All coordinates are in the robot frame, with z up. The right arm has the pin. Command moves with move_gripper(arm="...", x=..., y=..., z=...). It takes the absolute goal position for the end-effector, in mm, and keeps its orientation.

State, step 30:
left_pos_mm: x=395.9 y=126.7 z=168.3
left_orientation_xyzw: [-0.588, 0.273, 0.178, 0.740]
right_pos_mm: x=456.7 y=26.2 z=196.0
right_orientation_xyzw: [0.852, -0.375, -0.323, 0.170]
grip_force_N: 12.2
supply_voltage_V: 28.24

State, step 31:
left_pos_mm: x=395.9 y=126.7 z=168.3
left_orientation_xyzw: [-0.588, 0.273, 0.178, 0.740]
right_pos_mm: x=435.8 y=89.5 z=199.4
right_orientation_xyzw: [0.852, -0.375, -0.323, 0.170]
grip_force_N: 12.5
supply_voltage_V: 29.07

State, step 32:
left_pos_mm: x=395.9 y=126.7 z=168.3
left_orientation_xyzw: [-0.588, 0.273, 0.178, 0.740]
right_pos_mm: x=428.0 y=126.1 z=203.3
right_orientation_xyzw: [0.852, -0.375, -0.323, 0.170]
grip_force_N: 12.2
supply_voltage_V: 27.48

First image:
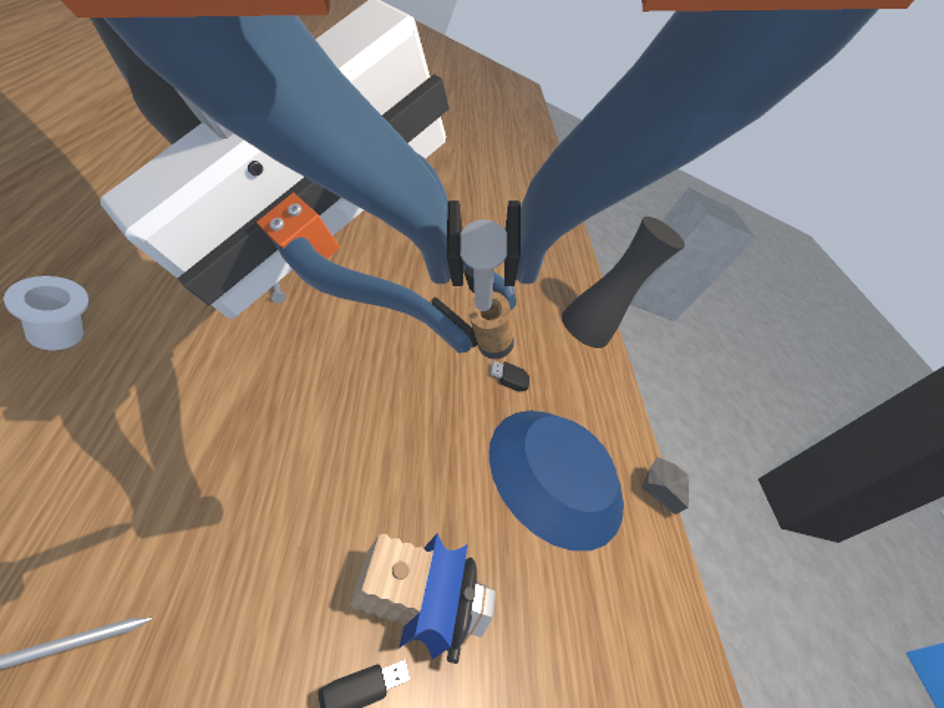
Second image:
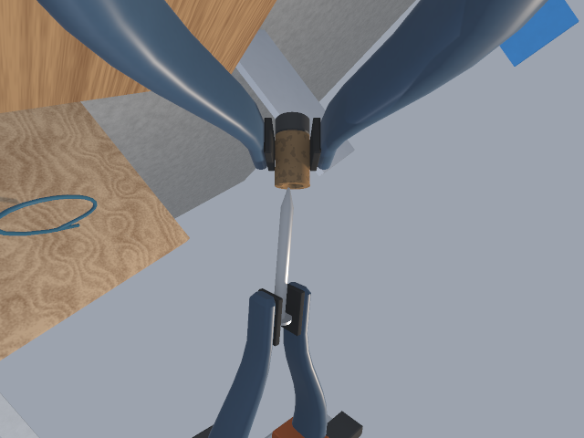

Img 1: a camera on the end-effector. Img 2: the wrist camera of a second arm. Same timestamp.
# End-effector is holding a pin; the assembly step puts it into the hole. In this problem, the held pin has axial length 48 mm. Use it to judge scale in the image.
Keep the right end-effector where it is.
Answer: move_gripper(arm="right", x=428.0, y=126.1, z=203.3)
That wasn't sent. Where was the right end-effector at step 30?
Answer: x=456.7 y=26.2 z=196.0
